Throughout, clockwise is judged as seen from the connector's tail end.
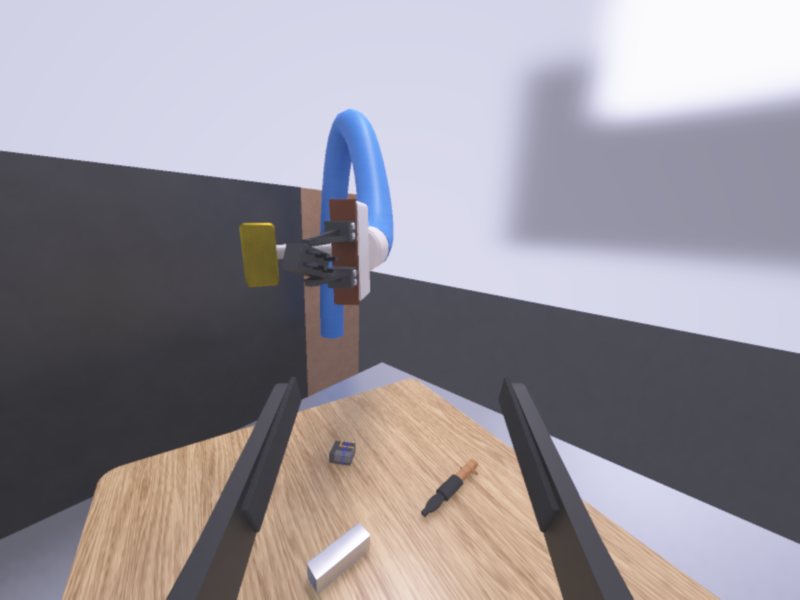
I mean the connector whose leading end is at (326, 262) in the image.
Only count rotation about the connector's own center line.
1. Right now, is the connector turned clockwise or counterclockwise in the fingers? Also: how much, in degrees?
20.1 deg counterclockwise

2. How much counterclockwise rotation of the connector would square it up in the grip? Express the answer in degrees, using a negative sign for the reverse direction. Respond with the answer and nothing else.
-20.1
